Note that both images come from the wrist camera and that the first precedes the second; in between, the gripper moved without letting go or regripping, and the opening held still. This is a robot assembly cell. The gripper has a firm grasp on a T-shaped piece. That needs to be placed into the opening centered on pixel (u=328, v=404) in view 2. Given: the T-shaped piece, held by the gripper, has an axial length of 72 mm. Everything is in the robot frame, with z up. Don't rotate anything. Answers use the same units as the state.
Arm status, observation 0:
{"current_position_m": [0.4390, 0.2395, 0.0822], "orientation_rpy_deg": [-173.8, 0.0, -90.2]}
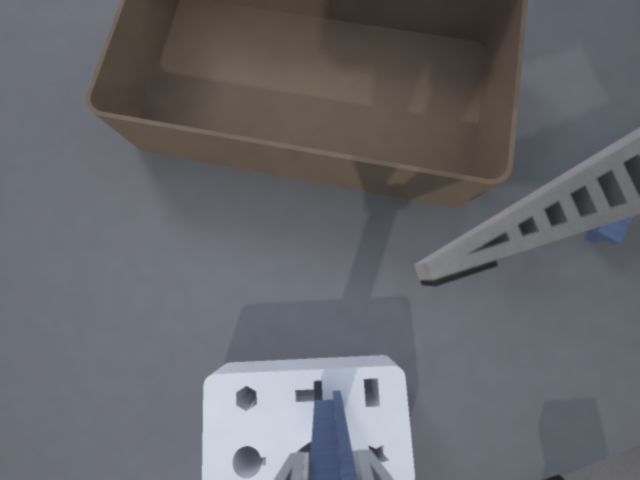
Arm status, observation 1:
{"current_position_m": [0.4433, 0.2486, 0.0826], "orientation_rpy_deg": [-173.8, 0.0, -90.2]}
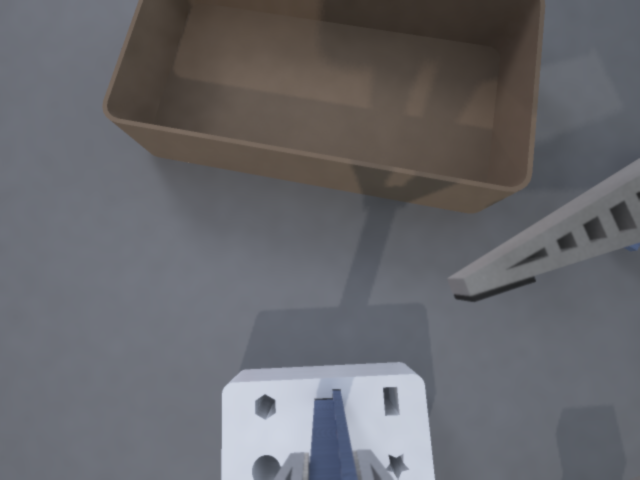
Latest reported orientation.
[-173.8, 0.0, -90.2]

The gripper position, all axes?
[0.4433, 0.2486, 0.0826]

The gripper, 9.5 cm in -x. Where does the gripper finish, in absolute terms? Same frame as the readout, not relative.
[0.3483, 0.2486, 0.0826]

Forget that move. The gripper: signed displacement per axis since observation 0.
[0.0043, 0.0091, 0.0004]
